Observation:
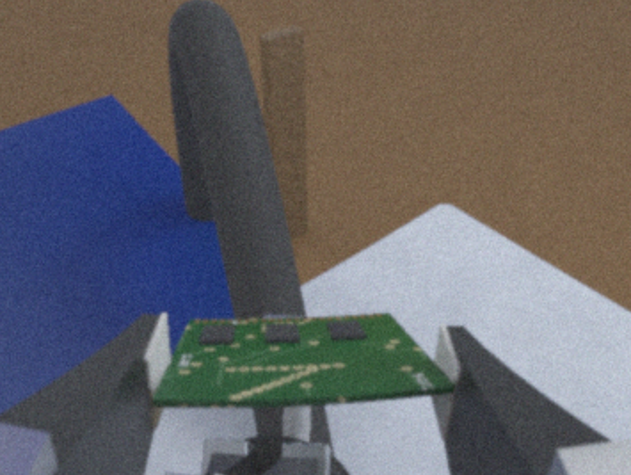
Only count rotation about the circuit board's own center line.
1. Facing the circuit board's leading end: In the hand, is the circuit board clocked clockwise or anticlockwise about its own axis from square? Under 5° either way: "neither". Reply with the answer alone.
neither

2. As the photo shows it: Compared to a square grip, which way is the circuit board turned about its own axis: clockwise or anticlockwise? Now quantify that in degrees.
4° anticlockwise

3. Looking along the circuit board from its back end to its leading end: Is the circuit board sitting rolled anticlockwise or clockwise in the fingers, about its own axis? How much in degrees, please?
4° anticlockwise

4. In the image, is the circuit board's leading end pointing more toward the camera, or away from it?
away

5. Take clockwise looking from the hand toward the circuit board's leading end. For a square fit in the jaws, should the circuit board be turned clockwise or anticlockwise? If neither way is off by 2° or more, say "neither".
clockwise
